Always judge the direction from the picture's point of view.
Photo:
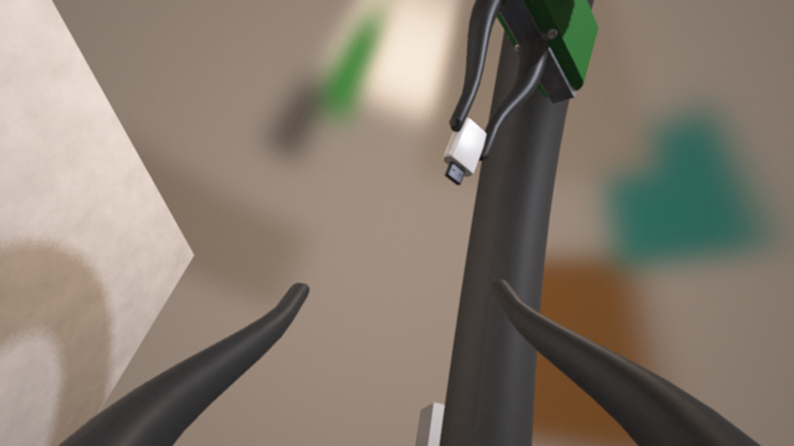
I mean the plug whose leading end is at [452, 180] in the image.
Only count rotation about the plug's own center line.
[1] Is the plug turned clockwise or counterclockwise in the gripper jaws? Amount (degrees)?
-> Counterclockwise, 13 degrees
